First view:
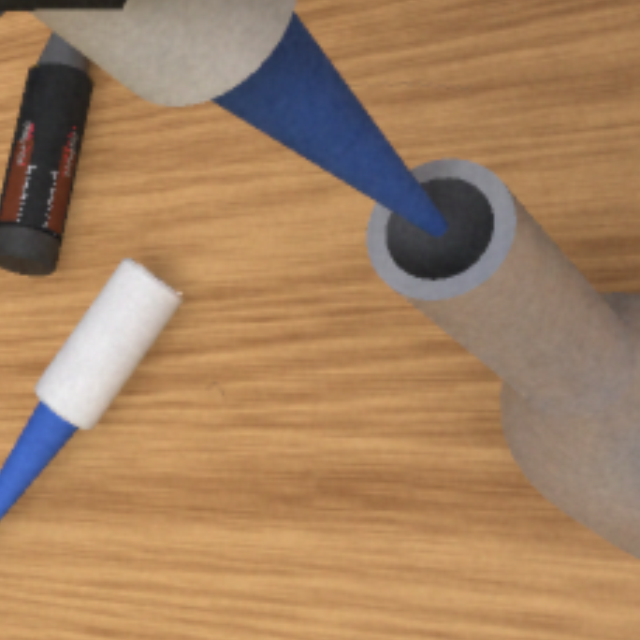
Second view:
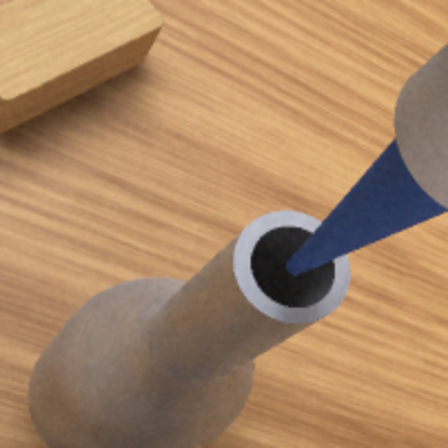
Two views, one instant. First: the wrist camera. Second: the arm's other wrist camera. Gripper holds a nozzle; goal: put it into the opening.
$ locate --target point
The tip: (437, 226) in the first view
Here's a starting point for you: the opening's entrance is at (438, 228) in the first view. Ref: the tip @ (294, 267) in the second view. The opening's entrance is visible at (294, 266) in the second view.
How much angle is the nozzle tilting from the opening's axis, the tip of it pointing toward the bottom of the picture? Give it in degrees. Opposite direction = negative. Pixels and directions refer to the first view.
-0.4
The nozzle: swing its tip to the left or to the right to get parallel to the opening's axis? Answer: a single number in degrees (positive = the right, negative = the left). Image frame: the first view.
-0.7
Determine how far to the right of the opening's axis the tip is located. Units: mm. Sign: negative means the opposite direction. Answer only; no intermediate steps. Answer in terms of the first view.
0
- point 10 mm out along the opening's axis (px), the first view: (404, 194)
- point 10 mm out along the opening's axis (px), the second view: (319, 248)
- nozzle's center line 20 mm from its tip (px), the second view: (349, 227)
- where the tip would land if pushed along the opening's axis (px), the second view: (294, 267)
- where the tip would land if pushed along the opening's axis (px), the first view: (438, 227)
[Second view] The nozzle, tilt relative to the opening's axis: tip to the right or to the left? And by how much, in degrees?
0.7° left
